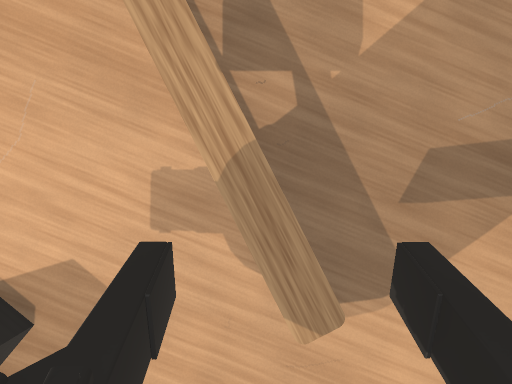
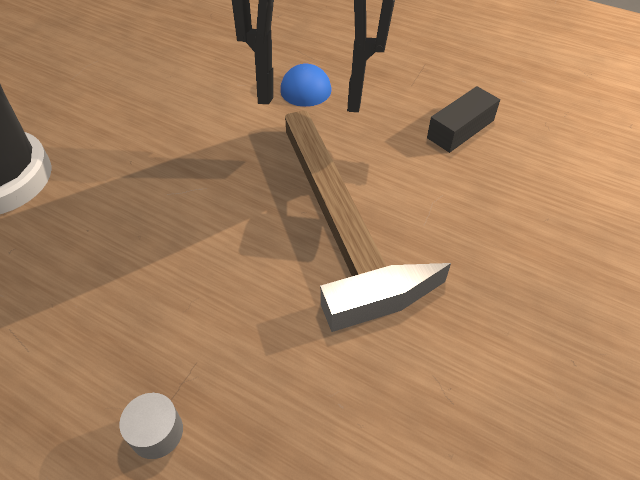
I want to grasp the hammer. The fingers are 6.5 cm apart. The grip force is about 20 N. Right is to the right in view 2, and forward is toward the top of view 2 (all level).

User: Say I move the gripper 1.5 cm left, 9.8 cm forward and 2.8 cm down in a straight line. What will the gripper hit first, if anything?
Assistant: Nothing
